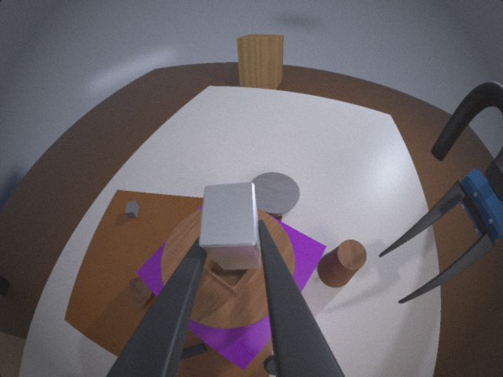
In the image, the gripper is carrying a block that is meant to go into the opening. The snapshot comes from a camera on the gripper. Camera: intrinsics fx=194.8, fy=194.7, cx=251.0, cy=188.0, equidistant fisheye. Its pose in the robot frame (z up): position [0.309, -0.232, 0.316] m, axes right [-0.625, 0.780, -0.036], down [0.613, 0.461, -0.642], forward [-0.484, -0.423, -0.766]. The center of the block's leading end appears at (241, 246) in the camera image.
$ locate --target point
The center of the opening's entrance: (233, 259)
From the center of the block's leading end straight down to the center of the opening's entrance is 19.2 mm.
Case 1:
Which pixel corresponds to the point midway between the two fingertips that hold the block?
(236, 223)
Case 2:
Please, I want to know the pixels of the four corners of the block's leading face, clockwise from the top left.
(224, 226), (257, 224), (259, 267), (223, 268)
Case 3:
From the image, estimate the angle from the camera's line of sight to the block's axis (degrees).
20
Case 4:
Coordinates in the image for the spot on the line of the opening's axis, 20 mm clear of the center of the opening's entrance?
(229, 250)
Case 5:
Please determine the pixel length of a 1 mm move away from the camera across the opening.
1.1
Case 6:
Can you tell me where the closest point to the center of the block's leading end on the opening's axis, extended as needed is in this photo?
(230, 250)
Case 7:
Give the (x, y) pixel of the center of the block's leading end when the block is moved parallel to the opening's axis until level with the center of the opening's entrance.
(243, 255)
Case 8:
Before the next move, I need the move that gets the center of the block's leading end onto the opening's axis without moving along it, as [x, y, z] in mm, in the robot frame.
[7.9, -3.8, 0.0]
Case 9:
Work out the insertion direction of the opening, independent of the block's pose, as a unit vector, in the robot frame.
[0.00, 0.00, -1.00]
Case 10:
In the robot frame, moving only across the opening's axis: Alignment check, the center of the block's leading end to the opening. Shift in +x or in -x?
+x
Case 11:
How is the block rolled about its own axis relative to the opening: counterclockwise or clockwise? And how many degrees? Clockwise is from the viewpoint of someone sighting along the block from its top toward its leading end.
38° counterclockwise
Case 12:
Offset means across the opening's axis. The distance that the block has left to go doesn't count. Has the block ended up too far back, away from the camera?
Yes
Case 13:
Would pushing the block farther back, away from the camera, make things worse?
Yes
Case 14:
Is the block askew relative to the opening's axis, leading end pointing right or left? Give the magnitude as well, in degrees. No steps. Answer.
4° right
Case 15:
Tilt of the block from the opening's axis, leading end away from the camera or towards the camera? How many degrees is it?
4° away
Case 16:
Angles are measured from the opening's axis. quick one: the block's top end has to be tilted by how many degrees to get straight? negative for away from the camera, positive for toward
-4°
